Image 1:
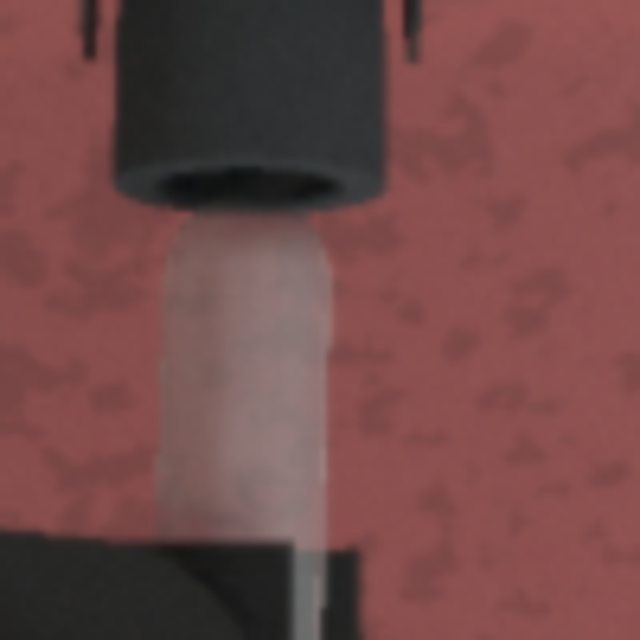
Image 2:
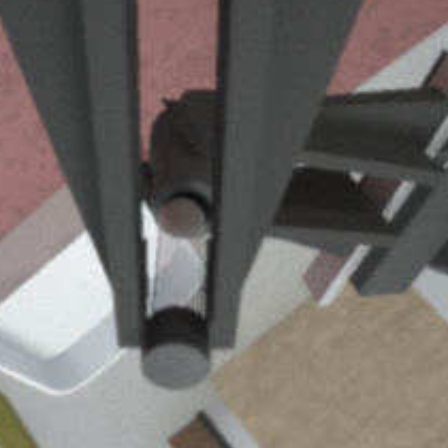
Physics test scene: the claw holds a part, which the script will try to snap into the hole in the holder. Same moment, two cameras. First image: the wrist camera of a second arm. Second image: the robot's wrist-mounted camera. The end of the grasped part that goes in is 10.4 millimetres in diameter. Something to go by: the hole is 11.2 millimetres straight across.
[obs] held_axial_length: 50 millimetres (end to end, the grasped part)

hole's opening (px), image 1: [249, 188]
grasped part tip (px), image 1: [249, 196]
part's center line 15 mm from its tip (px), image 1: [242, 432]
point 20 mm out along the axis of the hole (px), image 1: [245, 506]
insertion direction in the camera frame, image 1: [0.01, -0.95, 0.30]
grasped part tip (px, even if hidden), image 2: [181, 209]
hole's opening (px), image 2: [188, 210]
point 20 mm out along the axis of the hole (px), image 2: [188, 266]
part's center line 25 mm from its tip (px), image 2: [178, 278]
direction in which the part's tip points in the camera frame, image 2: [0.04, -0.69, 0.72]
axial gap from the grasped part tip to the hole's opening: 0 mm
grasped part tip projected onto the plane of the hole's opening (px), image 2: [181, 208]
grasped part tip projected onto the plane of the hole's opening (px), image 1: [249, 193]
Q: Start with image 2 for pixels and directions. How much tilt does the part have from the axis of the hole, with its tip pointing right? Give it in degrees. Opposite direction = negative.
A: 1
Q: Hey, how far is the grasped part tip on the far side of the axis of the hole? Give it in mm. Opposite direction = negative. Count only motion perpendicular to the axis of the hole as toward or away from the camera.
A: -1
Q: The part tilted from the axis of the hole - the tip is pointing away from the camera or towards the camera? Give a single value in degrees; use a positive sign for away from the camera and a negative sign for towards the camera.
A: 2
